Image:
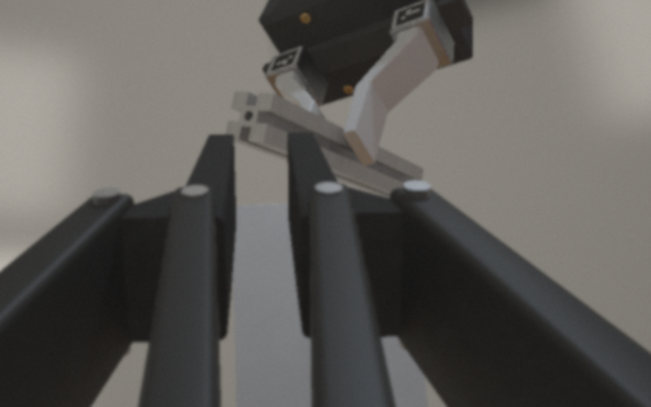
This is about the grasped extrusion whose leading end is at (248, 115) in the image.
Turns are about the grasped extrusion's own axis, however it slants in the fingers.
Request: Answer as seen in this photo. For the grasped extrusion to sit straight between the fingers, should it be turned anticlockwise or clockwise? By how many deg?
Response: 19.4° anticlockwise
